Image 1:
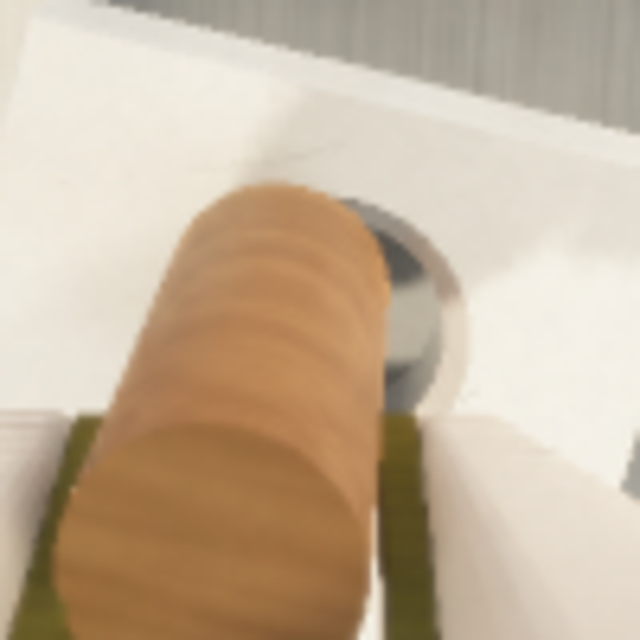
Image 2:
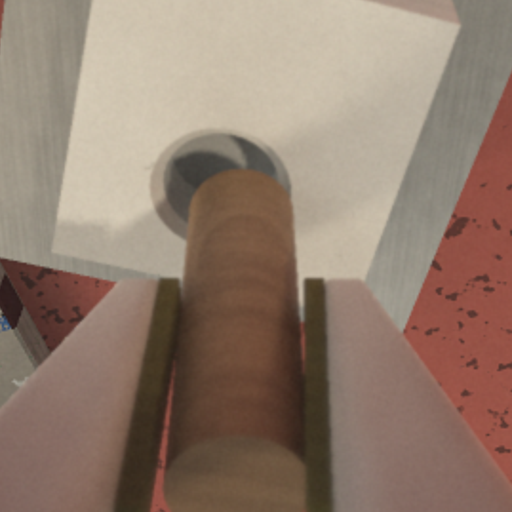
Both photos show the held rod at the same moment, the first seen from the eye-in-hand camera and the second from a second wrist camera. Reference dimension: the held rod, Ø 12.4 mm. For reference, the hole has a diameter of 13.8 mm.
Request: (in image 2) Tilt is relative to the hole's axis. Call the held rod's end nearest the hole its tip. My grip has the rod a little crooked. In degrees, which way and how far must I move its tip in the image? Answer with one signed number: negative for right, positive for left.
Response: -2°

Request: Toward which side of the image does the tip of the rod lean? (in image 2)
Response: Left

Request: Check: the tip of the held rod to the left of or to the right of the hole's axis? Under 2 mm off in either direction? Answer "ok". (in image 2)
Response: right

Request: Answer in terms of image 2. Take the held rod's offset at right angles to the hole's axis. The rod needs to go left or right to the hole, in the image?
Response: Left

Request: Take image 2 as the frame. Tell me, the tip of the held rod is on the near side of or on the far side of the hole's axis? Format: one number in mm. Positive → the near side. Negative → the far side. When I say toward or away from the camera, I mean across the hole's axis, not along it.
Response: -2.7

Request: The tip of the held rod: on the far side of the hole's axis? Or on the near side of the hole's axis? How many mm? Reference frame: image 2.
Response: 2.7 mm to the far side

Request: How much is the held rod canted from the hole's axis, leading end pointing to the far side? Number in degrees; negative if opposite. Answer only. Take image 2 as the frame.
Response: +1

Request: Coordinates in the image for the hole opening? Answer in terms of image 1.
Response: (321, 339)

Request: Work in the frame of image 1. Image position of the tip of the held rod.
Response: (277, 290)

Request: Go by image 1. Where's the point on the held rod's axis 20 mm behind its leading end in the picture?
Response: (252, 394)

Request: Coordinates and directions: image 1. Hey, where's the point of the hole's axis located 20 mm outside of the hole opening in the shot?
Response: (319, 448)

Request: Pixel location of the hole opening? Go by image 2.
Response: (220, 191)

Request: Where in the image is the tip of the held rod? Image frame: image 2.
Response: (241, 214)

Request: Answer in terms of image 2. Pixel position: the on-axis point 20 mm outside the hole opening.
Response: (208, 292)

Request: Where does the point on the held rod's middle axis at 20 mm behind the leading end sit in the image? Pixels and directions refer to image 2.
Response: (240, 316)

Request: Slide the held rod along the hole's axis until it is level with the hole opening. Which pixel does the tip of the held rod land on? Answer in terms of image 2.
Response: (241, 212)

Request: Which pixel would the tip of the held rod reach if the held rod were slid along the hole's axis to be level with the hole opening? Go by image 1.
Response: (277, 288)

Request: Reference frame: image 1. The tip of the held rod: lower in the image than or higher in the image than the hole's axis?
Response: higher

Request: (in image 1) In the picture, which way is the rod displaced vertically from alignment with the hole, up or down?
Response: Up

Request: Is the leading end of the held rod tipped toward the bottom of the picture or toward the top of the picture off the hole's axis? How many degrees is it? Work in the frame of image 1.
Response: 1° up

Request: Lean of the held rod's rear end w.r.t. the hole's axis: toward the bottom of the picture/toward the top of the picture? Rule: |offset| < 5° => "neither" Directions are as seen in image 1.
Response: neither
